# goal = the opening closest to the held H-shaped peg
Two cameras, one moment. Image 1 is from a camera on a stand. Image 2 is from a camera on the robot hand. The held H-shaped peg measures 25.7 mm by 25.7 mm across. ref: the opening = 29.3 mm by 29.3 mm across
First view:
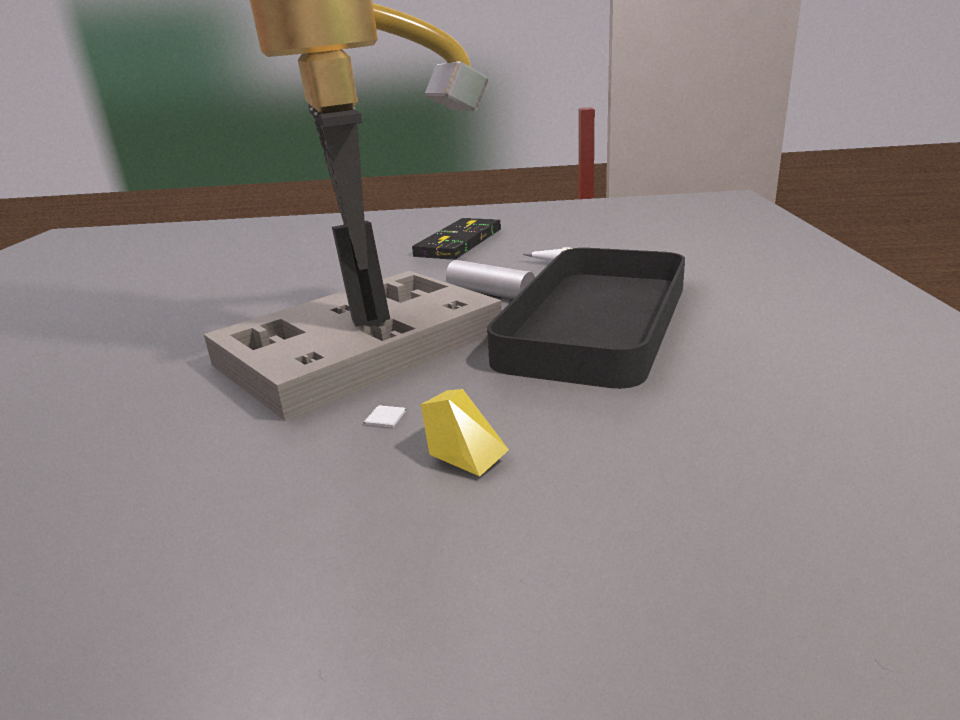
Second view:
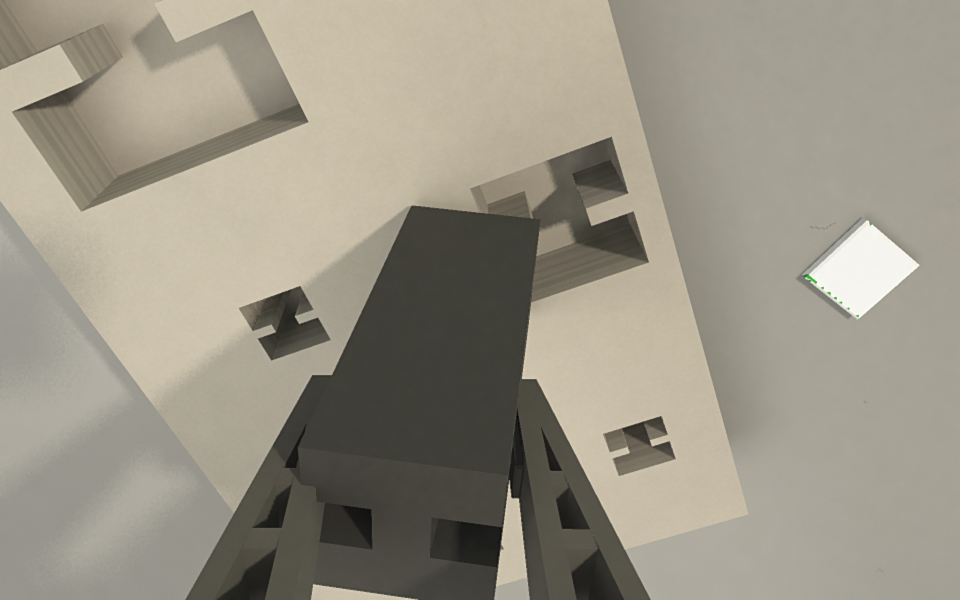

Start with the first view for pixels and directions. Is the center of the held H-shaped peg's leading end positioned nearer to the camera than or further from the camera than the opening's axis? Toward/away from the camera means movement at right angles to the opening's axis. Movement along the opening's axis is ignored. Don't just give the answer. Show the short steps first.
The first view: tip at (370, 319), opening at (387, 329)
The second view: tip at (472, 268), opening at (562, 226)
Let g be the gap along the axis, d the offset away from the first view's camera, and s the offset to the right in the first view
s ≈ -11.1 mm
In the first view it looks 8.8 mm out along the axis: 0.93 g + 0.38 d = 8.8
In the second view it looks -20.1 mm across the axis (right is positive): -0.88 d + 0.48 s = -20.1
Solving: g = 2.6 mm, d = 16.8 mm
So: Further
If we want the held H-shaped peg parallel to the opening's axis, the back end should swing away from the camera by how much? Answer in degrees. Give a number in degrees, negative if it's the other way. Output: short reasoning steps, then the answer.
If it were straight, the held H-shaped peg would be seen about 69° from end-on
It's seen about 78° from end-on
Its back end leans 78 - 69 = 9° further from the camera, so its tip points nearer to the camera
So: -9
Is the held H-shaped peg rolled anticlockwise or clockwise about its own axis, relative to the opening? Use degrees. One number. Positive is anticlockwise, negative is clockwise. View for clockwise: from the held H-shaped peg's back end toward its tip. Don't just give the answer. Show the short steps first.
Across its tip, its midline runs from (353, 323) to (387, 315)
Matched to the opening, that would run from (355, 324) to (385, 314)
So it's rolled about 24° clockwise
So: -24
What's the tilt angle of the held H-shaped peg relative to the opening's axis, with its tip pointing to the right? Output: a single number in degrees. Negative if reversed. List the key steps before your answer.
Tip at (370, 319)
30 mm back along its center line: (362, 279)
If it were straight, that would be at (365, 280)
The difference has a component of 2.7 px to the left
At about 1.4 px/mm, that's 2.7 / 1.4 = 1.9 mm
Its back end leans asin(1.9 / 30) = 4° that way, so its tip points to the right
So: +4
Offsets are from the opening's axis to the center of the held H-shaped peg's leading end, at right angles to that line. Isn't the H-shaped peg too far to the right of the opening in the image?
No
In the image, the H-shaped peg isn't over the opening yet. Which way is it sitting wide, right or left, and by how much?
Left, 11.1 mm
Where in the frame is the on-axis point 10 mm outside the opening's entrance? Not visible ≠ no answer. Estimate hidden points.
(386, 316)
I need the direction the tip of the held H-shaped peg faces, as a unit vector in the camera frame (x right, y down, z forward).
[0.15, 0.94, 0.30]
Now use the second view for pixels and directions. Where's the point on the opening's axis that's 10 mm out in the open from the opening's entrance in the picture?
(568, 248)
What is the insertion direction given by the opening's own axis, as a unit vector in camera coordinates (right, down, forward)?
[-0.04, -0.50, 0.87]
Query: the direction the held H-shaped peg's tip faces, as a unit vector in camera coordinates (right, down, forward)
[0.12, -0.53, 0.84]
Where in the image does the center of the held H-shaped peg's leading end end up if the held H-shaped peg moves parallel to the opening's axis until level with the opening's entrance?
(471, 262)
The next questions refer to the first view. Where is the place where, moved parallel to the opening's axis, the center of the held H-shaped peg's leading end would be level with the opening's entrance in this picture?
(371, 323)
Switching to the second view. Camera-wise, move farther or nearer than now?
Nearer
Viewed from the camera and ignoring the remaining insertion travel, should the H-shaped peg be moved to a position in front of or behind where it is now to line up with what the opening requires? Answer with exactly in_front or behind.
in_front
